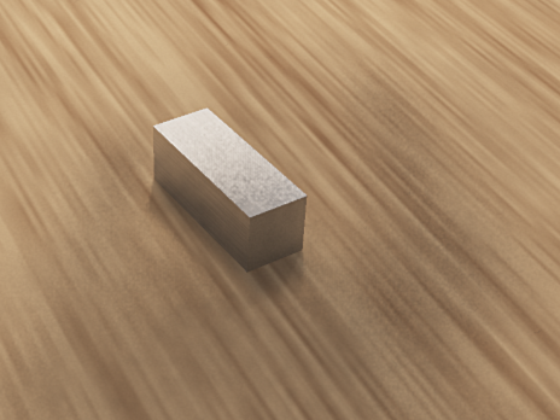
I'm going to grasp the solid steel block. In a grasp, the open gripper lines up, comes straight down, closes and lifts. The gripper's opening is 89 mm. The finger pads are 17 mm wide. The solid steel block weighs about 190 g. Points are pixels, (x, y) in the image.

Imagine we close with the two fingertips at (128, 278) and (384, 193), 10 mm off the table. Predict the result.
It's held firmly, and lifts cleanly.
